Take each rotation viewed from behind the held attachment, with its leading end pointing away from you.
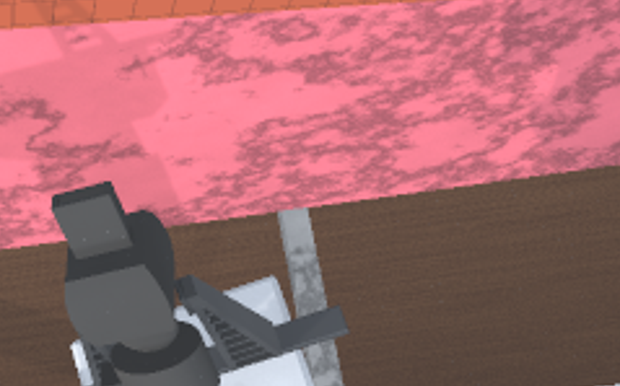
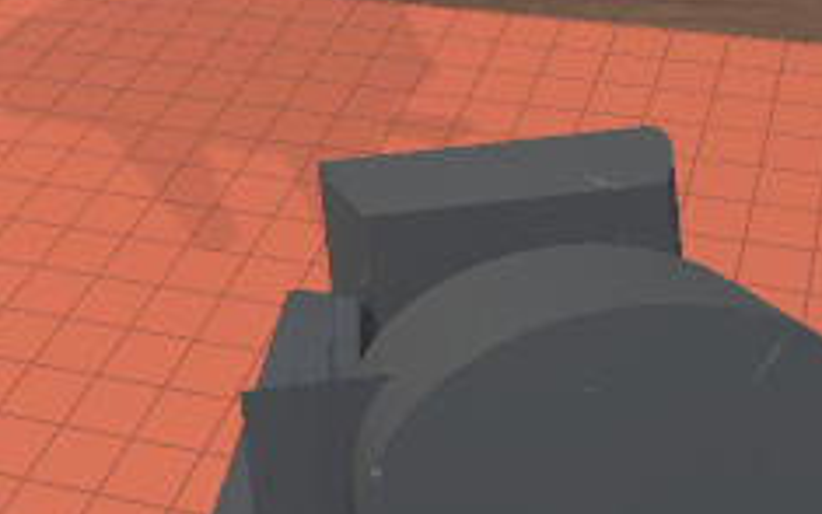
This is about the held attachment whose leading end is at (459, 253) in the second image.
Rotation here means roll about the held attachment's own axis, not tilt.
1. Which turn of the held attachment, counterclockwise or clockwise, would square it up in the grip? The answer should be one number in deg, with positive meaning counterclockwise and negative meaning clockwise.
-9
